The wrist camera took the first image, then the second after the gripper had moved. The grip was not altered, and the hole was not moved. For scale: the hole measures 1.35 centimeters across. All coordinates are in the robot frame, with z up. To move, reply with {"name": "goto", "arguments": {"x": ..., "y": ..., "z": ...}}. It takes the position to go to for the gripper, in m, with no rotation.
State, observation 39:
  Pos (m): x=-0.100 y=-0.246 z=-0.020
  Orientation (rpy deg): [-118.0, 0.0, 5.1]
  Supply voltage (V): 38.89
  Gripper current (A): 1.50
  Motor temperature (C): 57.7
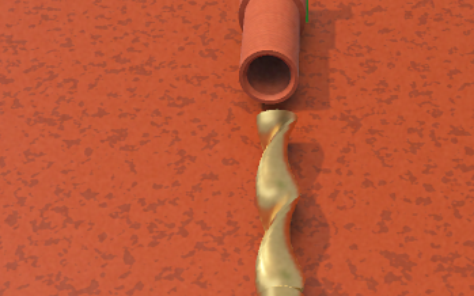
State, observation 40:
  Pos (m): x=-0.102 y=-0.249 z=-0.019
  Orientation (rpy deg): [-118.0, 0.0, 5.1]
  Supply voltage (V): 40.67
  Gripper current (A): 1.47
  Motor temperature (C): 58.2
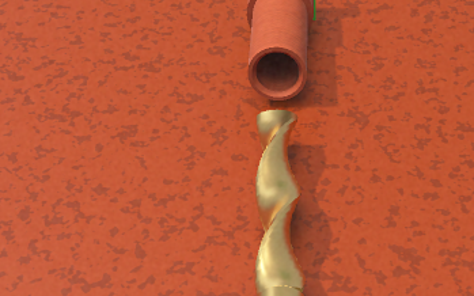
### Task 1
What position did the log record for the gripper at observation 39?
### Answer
x=-0.100 y=-0.246 z=-0.020
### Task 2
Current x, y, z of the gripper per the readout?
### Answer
x=-0.102 y=-0.249 z=-0.019
